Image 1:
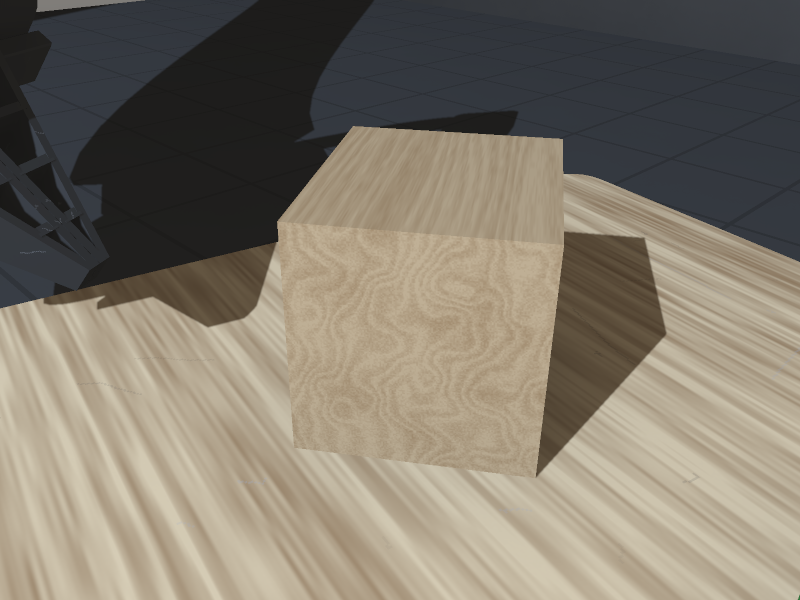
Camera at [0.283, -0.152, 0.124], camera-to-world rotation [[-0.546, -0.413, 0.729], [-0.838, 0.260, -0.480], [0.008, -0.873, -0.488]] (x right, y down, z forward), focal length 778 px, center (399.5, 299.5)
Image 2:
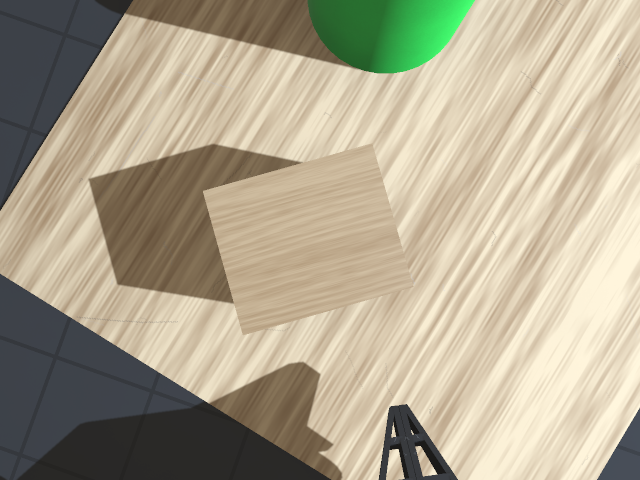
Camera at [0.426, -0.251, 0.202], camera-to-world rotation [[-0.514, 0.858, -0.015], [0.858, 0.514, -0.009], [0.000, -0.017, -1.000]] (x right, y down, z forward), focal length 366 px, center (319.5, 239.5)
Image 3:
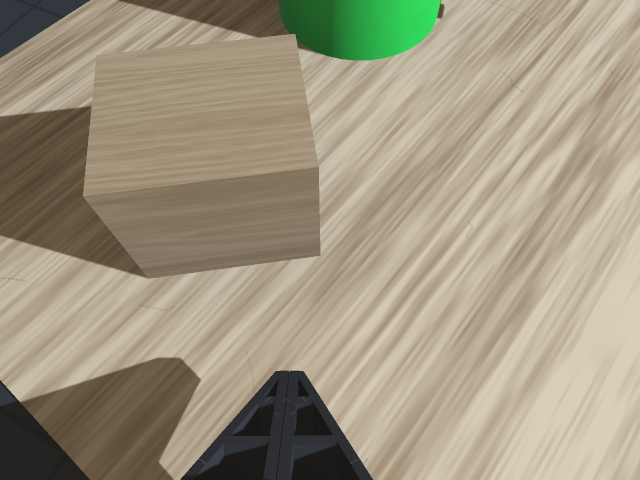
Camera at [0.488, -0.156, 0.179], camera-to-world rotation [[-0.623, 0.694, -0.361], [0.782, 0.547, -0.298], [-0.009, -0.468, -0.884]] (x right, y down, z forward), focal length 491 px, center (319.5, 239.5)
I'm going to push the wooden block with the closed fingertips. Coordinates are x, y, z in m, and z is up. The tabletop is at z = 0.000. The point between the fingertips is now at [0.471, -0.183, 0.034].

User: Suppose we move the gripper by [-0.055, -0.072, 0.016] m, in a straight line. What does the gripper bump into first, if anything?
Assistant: The wooden block

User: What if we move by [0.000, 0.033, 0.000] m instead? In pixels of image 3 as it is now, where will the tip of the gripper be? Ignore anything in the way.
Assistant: [382, 459]

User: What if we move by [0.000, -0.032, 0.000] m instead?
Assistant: [211, 317]
